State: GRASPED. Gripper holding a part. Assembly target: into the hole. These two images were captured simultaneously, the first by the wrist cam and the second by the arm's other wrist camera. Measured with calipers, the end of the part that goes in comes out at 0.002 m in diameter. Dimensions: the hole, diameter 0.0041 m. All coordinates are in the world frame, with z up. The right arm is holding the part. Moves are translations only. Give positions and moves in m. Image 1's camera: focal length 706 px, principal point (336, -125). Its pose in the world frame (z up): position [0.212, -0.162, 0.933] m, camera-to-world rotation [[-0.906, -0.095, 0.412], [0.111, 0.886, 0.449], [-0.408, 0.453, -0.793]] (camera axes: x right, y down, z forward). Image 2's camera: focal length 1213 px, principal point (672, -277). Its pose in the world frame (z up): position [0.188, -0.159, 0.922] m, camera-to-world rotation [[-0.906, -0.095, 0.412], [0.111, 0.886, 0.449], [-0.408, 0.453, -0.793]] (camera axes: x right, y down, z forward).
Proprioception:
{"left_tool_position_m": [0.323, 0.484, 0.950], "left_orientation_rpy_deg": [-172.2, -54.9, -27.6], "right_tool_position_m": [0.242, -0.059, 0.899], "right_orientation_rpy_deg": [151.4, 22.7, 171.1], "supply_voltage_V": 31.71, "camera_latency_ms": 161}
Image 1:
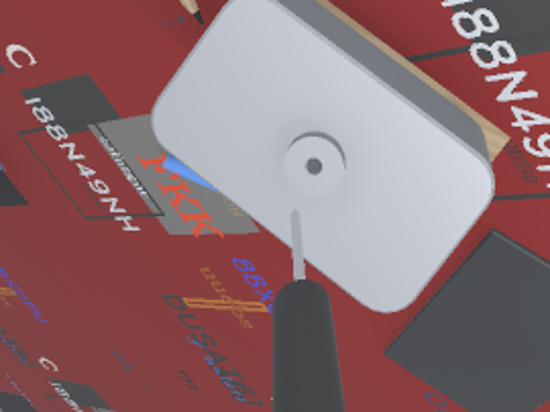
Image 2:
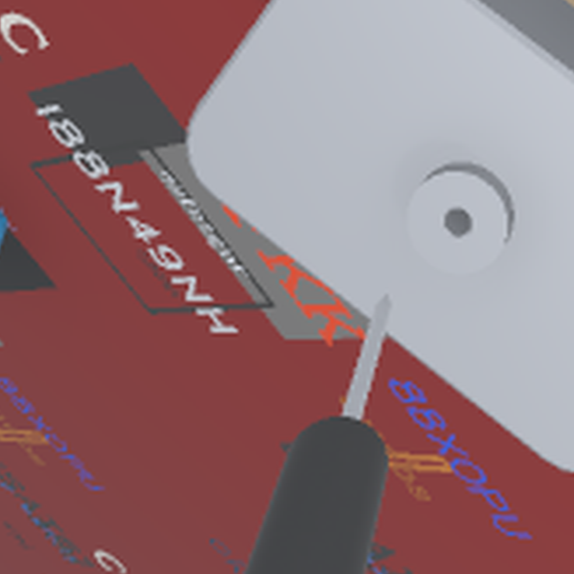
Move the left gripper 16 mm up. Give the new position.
[0.323, 0.484, 0.966]

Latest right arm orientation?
[151.4, 22.7, 171.1]

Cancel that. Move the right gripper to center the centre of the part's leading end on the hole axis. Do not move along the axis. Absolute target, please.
[0.242, -0.055, 0.901]
